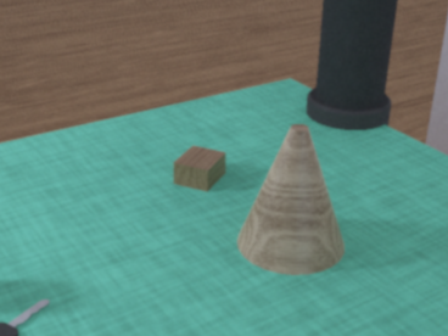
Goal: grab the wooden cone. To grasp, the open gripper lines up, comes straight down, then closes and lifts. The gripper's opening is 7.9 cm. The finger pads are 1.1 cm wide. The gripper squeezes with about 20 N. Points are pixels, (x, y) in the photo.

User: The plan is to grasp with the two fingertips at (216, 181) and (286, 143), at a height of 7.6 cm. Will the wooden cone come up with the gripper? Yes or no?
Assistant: No
